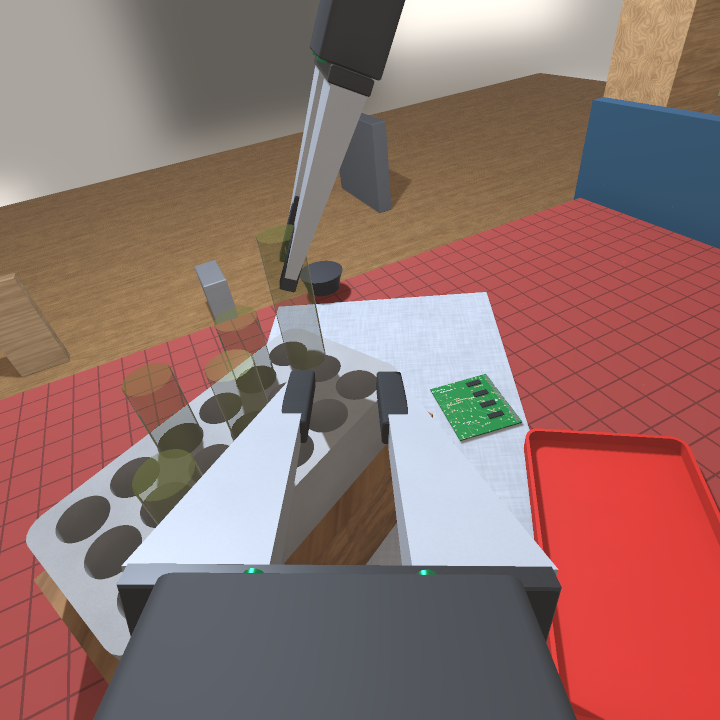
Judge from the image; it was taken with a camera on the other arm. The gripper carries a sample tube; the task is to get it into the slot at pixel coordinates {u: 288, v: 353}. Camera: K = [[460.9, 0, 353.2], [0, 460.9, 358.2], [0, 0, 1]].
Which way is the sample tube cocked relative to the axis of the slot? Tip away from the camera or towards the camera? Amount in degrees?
towards, 2 degrees

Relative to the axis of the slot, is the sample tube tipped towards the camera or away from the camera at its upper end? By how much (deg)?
away, 2 degrees

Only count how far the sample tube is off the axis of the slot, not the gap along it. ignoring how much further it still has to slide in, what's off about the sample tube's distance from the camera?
it's too close

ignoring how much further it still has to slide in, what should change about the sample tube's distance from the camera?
make it farther

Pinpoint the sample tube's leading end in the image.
[307, 358]

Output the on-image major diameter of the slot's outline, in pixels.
39 px

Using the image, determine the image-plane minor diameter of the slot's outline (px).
23 px

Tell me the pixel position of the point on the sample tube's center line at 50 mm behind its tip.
[292, 293]

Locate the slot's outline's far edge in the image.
[285, 342]

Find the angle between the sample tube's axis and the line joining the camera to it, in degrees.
54 degrees

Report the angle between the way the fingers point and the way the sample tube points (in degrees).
25 degrees

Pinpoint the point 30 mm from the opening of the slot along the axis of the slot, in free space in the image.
[278, 317]

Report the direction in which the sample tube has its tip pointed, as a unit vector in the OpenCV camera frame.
[0.12, 0.79, 0.61]

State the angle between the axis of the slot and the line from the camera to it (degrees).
53 degrees

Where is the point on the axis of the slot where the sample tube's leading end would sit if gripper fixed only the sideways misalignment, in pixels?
[287, 351]

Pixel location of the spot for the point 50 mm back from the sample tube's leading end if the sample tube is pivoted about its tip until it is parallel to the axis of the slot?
[292, 295]

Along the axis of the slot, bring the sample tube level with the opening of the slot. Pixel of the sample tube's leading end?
[307, 360]

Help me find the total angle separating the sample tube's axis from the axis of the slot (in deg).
2 degrees
